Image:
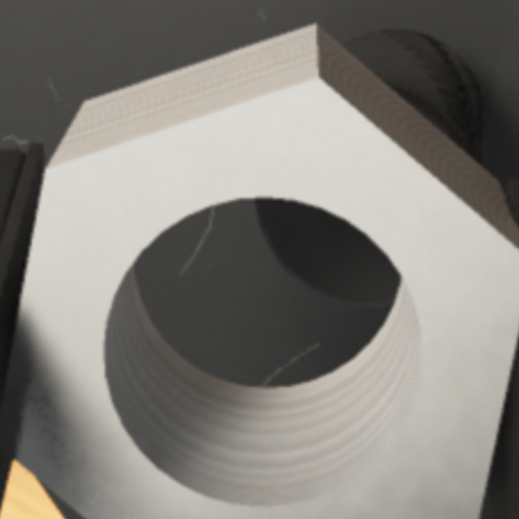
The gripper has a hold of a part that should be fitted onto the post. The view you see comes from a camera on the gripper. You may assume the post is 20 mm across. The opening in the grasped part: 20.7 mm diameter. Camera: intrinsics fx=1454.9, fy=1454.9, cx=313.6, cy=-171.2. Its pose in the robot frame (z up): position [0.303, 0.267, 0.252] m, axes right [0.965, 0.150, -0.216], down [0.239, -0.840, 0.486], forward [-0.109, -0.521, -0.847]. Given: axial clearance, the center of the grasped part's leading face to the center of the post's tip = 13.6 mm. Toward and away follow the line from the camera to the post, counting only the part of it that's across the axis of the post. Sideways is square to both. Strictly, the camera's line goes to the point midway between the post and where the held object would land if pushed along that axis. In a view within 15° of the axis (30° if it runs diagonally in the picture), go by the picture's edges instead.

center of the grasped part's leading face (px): [268, 257]
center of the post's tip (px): [364, 196]
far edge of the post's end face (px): [317, 290]
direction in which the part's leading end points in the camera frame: [-0.01, -0.07, 1.00]
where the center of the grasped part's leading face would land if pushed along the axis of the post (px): [295, 211]
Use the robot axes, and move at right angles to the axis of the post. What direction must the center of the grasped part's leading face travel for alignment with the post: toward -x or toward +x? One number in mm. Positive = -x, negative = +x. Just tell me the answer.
-5.4
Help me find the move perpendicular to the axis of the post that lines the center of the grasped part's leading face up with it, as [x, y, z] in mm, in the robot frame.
[5.4, 2.6, -1.3]
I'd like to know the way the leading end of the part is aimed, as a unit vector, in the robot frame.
[-0.13, -0.46, -0.88]
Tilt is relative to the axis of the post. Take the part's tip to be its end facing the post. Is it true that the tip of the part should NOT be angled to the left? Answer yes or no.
yes
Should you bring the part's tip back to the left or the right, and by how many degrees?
The right, 9°
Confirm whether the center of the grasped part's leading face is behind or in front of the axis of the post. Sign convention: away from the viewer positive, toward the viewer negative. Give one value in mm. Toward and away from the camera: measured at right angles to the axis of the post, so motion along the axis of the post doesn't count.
4.0
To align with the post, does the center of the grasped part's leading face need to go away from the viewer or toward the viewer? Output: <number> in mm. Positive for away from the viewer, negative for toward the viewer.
-4.0
